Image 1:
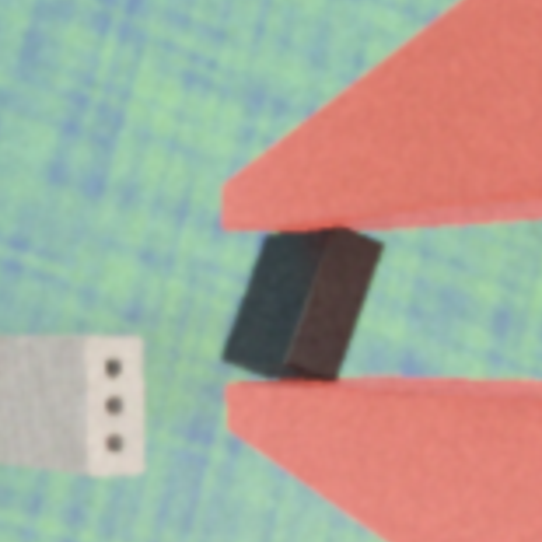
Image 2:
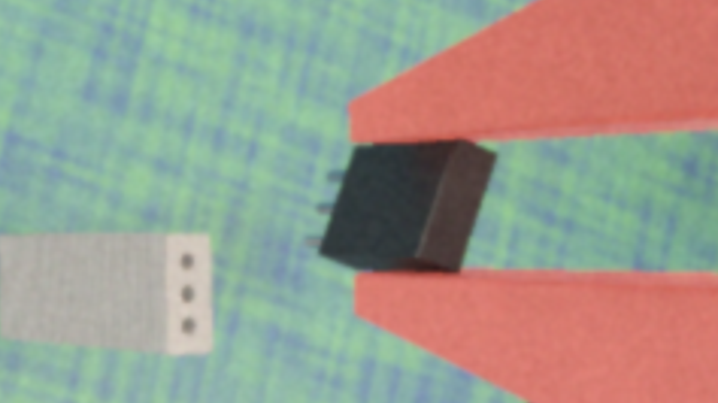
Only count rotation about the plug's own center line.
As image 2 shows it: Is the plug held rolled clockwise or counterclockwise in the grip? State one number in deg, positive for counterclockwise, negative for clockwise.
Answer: -22

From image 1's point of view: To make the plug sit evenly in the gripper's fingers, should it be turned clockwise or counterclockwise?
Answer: counterclockwise

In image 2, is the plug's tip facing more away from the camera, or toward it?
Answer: away

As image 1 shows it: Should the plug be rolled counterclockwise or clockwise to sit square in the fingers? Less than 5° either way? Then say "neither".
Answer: counterclockwise
